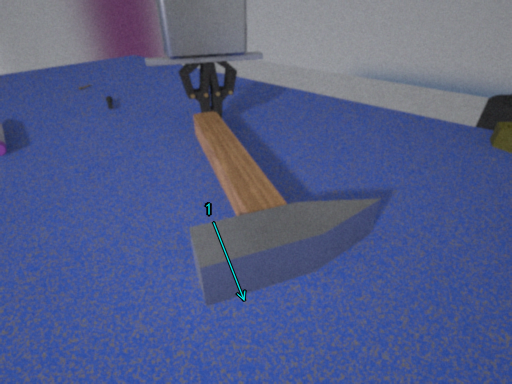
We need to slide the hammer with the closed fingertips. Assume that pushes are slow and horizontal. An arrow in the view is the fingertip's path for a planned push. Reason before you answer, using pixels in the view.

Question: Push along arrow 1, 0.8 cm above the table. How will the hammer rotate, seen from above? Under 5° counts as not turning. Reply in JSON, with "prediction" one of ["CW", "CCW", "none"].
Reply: Center of mass: (270, 231)
Path: (213, 222) to (243, 299)
Looking along the push, its line passes 2.9 cm right of the center of mass.
Pushing on the right turns it counterclockwise.
Answer: {"prediction": "CCW"}
